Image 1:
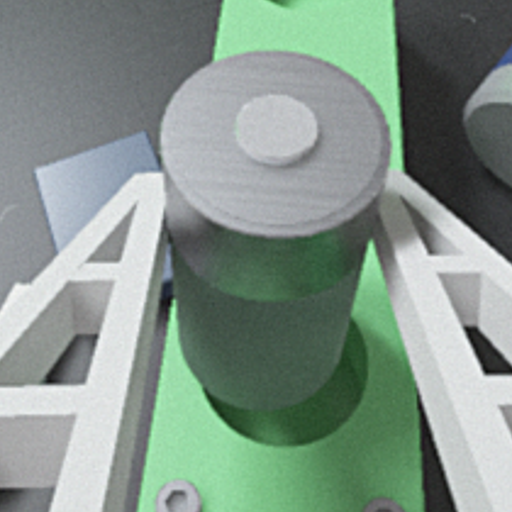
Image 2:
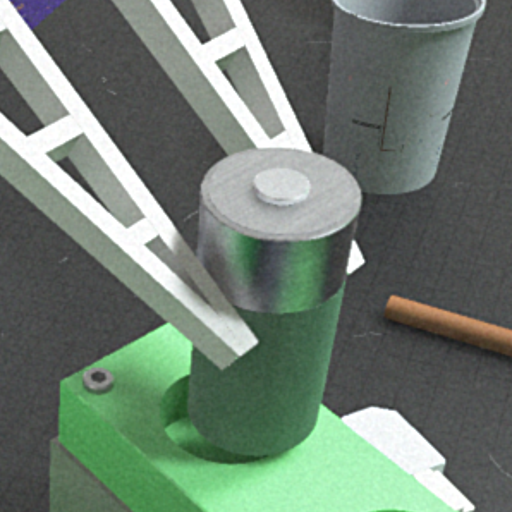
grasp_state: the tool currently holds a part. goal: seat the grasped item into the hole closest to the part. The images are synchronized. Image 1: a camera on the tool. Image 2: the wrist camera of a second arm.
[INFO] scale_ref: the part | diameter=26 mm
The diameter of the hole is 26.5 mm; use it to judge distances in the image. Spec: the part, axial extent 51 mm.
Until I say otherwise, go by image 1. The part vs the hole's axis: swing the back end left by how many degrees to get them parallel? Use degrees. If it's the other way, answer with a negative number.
3
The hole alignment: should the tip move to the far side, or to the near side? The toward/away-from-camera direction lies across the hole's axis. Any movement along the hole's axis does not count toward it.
Near side
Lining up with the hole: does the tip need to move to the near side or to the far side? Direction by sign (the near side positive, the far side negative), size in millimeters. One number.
4
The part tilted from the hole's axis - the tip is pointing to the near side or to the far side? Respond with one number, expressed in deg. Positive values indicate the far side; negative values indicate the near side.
3
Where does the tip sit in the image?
(260, 325)
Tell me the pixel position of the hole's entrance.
(282, 358)
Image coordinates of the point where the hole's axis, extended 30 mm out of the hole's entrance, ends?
(283, 251)
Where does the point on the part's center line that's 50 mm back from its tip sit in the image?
(276, 132)
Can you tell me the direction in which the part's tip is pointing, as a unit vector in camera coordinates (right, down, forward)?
[-0.02, 0.68, 0.73]
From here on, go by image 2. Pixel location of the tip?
(252, 409)
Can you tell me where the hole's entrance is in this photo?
(224, 415)
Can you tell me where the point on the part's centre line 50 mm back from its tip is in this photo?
(280, 190)
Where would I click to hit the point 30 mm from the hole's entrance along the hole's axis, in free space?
(249, 298)
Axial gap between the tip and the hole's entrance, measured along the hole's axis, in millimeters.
3 mm
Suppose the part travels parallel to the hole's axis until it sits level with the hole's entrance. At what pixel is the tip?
(250, 417)
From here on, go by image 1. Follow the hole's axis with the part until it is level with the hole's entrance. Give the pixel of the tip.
(260, 333)
